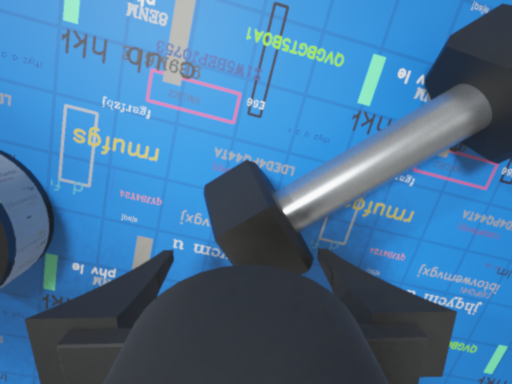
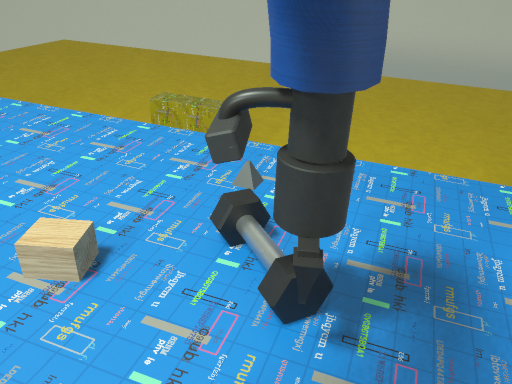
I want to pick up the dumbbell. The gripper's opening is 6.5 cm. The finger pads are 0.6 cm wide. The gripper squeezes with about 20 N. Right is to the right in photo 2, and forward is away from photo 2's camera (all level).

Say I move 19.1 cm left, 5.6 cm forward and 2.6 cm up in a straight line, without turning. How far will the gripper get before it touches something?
All the way
